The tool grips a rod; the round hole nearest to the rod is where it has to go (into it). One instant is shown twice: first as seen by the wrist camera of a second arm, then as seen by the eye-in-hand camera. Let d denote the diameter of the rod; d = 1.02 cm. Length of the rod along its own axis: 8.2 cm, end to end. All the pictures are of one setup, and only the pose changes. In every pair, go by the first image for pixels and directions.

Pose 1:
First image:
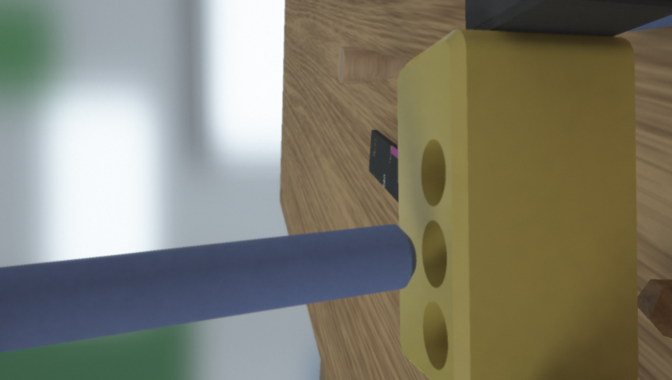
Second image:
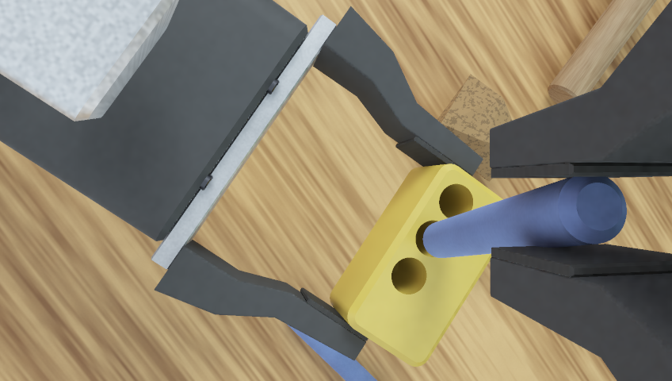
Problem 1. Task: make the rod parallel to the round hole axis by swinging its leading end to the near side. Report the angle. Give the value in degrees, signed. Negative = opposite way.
9
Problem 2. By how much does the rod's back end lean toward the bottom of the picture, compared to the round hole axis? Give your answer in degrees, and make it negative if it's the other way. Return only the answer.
5
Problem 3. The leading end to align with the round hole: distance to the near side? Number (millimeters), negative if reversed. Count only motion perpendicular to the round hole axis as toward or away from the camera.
0
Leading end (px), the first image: x=405, y=255
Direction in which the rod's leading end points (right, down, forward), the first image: [0.93, -0.08, 0.36]

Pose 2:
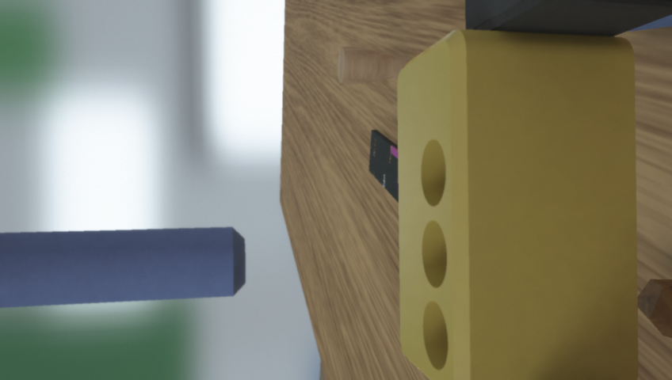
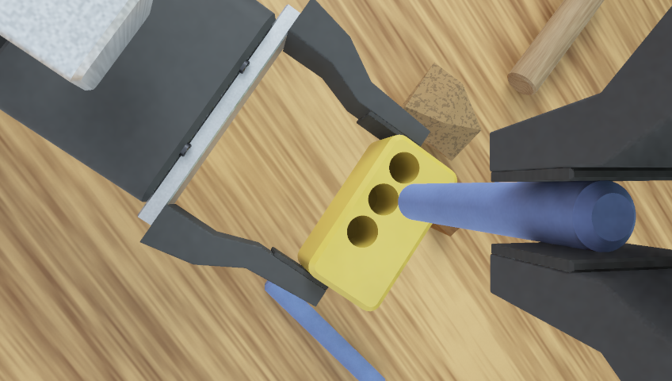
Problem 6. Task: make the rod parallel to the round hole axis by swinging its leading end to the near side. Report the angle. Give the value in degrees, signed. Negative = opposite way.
0
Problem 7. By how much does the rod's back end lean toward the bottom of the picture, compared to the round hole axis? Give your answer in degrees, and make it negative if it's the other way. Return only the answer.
0
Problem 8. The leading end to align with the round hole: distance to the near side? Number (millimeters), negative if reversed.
0
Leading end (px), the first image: x=244, y=260
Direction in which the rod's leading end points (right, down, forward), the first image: [0.98, -0.01, 0.20]
